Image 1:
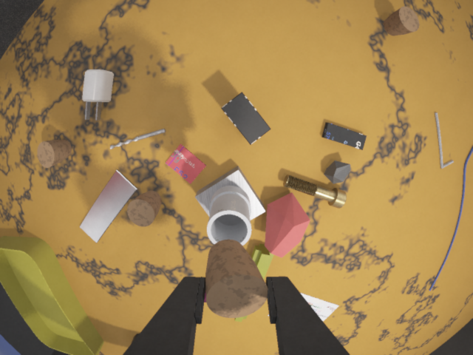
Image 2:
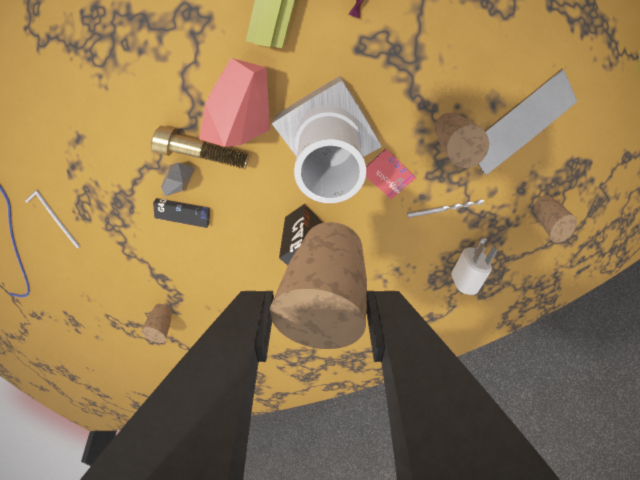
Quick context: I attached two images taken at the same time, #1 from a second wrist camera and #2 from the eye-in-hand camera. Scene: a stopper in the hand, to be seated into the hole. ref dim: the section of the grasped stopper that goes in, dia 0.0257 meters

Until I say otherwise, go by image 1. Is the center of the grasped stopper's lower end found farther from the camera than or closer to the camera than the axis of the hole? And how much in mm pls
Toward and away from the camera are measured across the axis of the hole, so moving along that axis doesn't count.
Closer, 7.4 mm

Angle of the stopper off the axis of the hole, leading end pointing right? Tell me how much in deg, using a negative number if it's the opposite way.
-9

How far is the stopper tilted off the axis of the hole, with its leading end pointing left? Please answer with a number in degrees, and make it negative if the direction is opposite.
9

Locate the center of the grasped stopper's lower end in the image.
(226, 255)

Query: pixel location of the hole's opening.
(229, 230)

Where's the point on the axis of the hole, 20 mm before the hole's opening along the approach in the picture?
(228, 245)

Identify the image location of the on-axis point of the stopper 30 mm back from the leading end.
(236, 291)

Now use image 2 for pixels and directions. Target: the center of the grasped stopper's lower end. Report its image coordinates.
(333, 245)

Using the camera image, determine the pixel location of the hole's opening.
(330, 172)

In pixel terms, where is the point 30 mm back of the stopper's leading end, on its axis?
(319, 311)

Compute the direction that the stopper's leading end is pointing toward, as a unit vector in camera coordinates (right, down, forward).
[0.16, -0.61, 0.77]

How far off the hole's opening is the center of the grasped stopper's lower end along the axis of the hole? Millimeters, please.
42.1 mm

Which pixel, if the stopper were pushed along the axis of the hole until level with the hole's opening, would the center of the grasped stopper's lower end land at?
(330, 187)

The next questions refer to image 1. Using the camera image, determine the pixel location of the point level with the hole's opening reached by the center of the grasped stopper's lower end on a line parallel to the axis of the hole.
(228, 221)
